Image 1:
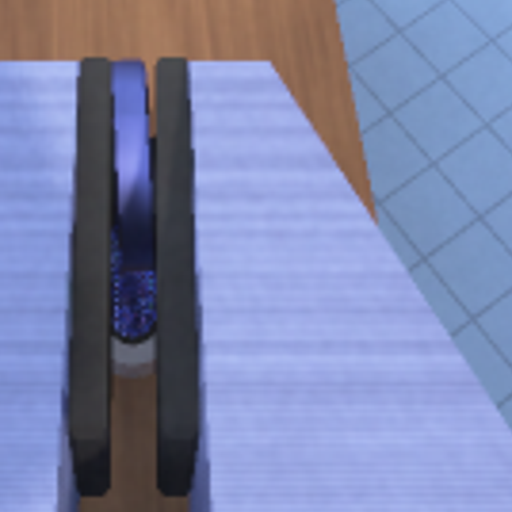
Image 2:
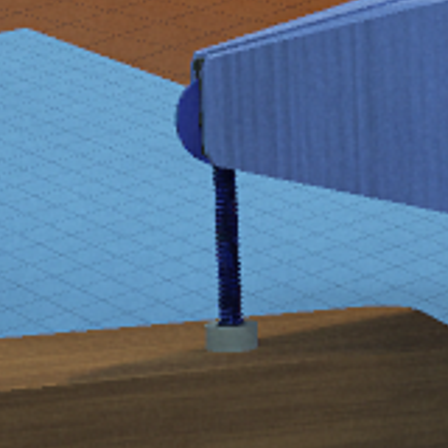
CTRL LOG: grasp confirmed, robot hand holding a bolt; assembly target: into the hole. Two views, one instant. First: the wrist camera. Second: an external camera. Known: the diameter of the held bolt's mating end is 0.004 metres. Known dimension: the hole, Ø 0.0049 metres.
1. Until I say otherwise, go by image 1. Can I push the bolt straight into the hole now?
Yes. It's lined up and straight, so slide it straight in.
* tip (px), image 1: (133, 316)
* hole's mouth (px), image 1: (133, 317)
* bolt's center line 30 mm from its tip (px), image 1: (132, 173)
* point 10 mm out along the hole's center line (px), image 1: (132, 276)
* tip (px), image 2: (230, 323)
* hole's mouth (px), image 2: (231, 324)
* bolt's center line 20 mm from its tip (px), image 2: (225, 194)
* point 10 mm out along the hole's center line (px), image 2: (228, 260)
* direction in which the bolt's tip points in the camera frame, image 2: [0.03, 0.99, 0.11]
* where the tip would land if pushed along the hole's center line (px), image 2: (230, 324)
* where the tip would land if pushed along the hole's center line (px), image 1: (133, 316)
